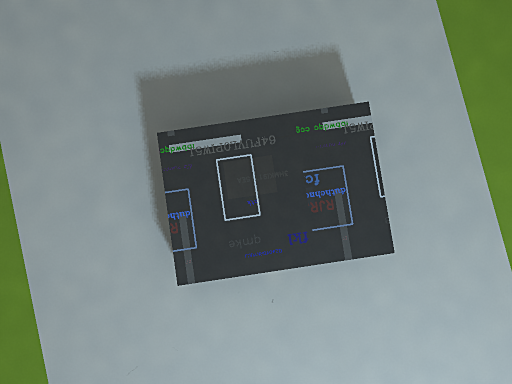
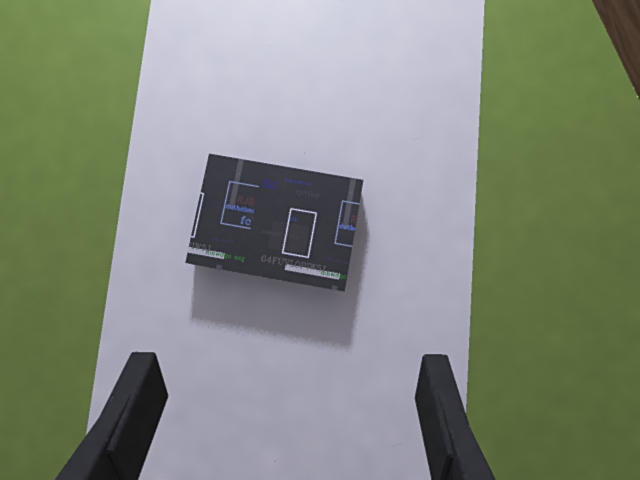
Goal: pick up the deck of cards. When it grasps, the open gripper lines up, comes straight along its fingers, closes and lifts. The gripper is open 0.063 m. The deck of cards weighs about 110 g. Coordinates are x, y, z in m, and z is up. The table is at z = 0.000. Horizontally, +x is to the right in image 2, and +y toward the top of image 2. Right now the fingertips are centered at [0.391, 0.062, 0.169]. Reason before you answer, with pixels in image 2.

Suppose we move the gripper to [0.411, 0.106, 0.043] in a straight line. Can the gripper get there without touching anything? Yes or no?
Path of the gripper's tip: [290, 375] to [345, 248]
Height above the table: 0.169 m to 0.043 m
Nothing is in the way.
Answer: Yes
